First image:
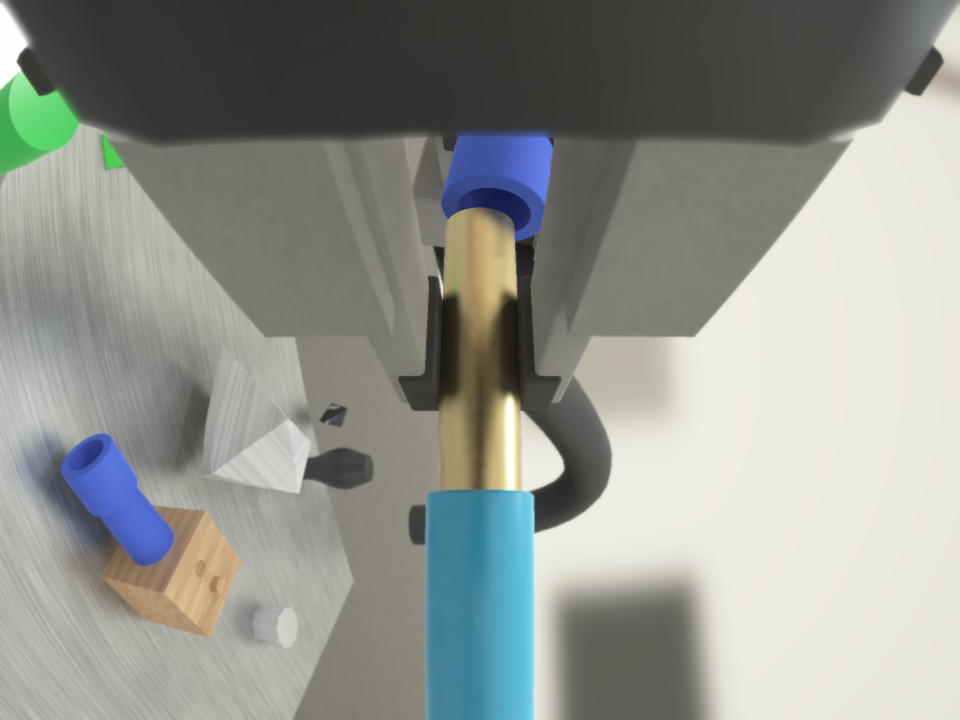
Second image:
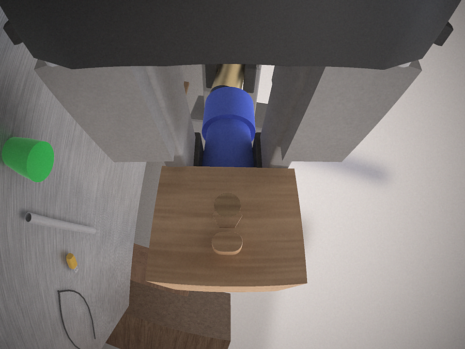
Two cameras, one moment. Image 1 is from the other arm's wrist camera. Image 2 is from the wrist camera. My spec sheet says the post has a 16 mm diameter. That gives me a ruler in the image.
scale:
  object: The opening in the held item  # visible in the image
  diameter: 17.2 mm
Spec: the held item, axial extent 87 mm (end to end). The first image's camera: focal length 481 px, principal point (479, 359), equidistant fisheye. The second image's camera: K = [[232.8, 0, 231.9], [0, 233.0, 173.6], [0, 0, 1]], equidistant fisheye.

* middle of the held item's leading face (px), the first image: (494, 212)
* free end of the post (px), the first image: (479, 228)
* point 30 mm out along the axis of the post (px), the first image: (479, 140)
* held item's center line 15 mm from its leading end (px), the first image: (502, 165)
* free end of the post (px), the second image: (224, 97)
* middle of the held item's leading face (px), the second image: (229, 105)
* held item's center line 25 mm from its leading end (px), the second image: (228, 142)
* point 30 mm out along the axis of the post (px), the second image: (212, 140)
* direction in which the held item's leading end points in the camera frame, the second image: [0.01, -0.86, 0.52]
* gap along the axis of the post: 3.2 mm
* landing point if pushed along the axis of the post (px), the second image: (230, 101)
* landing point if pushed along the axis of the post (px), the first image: (494, 222)
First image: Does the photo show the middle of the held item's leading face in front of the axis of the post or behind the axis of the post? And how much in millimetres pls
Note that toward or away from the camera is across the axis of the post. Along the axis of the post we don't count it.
in front, 2.2 mm
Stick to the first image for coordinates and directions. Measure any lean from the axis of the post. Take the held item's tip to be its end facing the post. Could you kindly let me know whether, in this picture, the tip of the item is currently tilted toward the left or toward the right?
The tip is tilted toward the left.
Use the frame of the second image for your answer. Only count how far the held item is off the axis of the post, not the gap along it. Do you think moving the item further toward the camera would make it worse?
No
